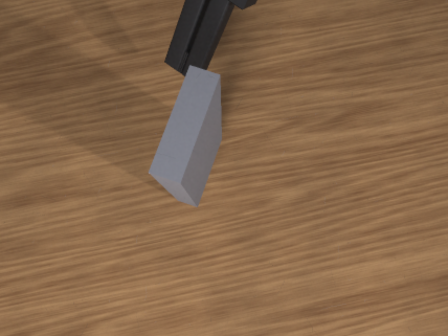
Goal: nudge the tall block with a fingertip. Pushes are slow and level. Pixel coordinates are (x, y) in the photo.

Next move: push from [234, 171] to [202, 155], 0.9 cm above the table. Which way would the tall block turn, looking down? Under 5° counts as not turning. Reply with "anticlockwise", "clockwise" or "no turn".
anticlockwise

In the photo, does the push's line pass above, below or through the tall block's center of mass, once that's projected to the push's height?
Above it

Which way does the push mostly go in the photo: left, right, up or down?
left
